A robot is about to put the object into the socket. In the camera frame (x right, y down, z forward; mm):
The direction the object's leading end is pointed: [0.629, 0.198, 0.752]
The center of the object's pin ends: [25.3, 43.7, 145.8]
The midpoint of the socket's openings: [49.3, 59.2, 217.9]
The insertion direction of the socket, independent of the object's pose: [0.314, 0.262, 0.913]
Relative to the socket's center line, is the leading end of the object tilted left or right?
right
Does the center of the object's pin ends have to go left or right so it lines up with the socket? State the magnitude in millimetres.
left, 0.3 mm
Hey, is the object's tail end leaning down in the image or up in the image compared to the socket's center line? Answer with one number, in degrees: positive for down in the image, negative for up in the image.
1
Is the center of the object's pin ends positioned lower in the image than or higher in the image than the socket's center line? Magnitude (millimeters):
lower, 4.9 mm
